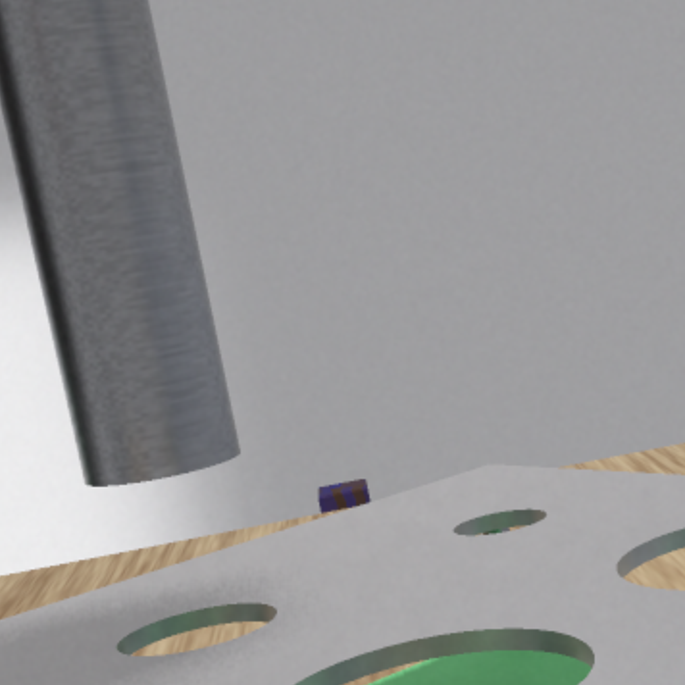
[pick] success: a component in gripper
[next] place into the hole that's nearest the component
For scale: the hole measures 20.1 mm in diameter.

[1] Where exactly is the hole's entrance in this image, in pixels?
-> (197, 628)
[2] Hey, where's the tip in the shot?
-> (163, 466)
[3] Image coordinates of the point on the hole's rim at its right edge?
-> (276, 610)
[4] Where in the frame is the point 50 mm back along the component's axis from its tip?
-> (76, 57)
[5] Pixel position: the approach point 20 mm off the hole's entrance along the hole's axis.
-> (164, 475)
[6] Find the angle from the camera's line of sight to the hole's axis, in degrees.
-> 76 degrees
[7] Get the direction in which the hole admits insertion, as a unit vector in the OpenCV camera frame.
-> [0.16, 0.97, 0.17]
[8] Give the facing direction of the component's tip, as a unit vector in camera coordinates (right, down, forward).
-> [0.16, 0.97, 0.17]
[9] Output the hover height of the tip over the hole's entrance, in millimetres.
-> 21.1 mm
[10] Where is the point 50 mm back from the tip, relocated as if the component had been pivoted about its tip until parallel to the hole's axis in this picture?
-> (75, 58)
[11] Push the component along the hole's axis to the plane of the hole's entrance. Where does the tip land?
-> (198, 628)
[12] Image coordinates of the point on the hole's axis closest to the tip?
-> (163, 467)
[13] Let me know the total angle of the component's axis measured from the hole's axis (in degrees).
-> 0 degrees
